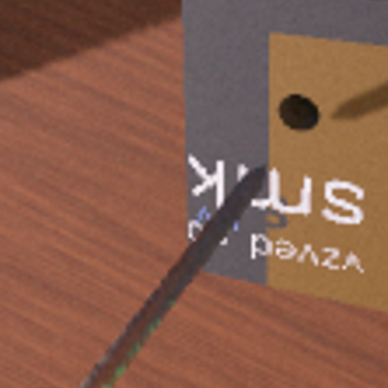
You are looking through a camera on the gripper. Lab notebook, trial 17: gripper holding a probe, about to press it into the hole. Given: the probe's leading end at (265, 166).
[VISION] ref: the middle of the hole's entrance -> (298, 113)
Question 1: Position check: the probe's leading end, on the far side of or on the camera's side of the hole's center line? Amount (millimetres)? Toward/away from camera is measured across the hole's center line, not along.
far side, 2.6 mm

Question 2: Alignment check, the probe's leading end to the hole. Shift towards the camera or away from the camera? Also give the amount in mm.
towards, 2.6 mm
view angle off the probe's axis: 36°
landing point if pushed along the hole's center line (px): (288, 135)
